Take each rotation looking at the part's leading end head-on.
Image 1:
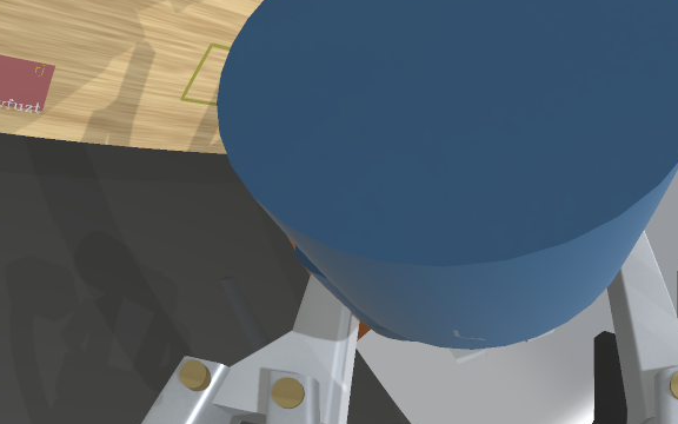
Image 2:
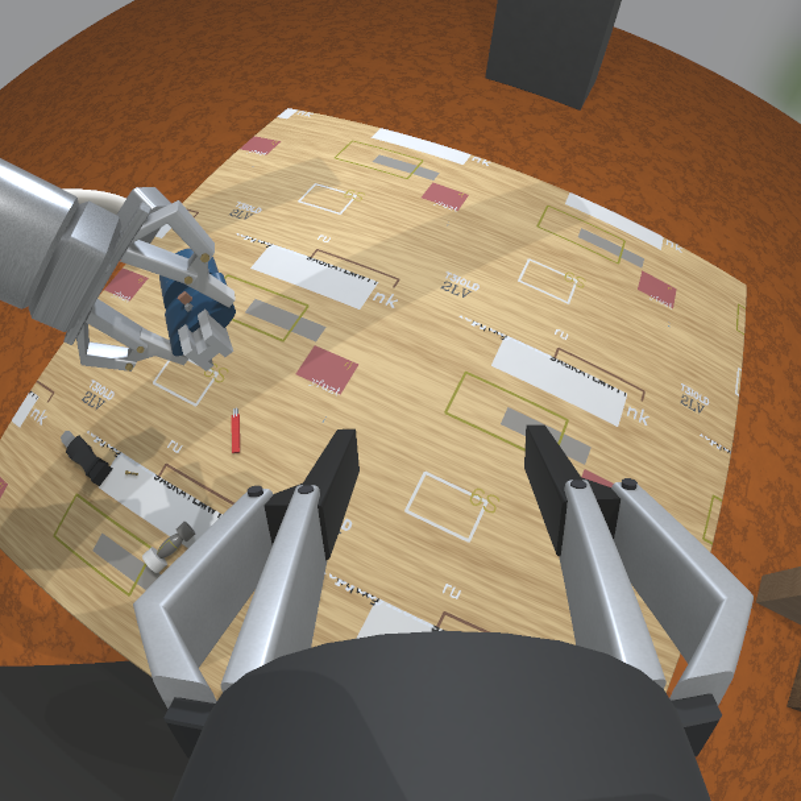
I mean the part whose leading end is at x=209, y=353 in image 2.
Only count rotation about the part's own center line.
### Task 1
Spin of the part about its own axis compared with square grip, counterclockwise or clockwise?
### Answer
Clockwise
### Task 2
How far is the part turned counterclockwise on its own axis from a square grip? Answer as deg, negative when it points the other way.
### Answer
-19
